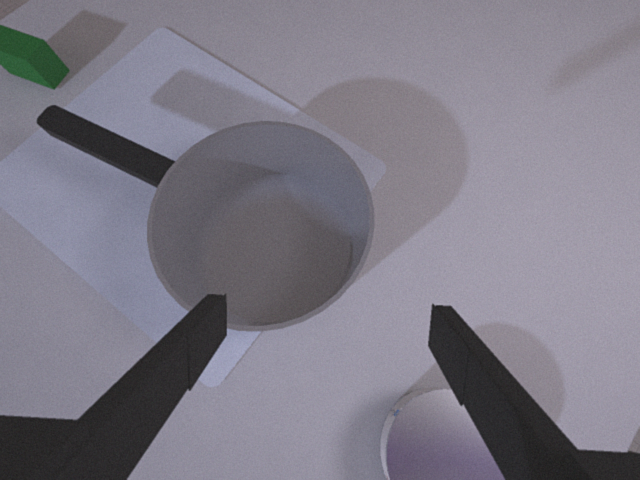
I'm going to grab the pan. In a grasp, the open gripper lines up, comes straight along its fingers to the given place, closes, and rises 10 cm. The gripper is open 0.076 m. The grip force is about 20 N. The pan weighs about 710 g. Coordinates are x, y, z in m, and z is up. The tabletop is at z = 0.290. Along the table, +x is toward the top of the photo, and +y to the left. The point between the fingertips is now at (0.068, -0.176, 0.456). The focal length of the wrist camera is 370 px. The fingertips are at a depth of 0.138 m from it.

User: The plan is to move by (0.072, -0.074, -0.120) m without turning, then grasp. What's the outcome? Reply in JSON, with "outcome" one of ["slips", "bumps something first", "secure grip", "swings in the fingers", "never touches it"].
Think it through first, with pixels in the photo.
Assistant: Open fingertips: (374, 241) and (477, 245)
Their height above the table: 0.046 m
Way in: a finger hits the pan at (366, 255).
Answer: {"outcome": "bumps something first"}
